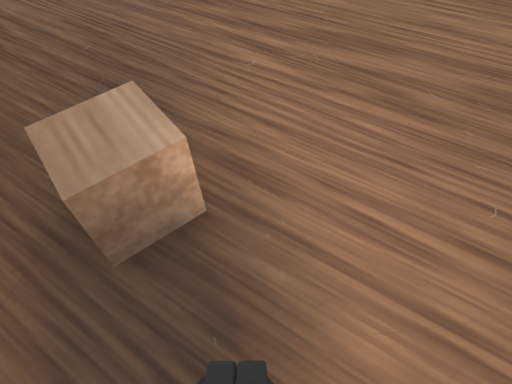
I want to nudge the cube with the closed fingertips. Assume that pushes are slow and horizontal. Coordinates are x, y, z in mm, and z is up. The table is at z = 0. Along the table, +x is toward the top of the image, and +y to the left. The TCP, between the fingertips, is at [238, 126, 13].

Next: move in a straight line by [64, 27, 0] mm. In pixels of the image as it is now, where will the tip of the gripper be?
[168, 181]

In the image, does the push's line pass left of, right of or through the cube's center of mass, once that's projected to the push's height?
Right of it

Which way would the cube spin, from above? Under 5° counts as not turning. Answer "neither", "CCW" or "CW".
CCW

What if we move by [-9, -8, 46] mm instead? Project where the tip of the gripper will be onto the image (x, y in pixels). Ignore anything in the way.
[266, 373]

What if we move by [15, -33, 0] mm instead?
[366, 314]
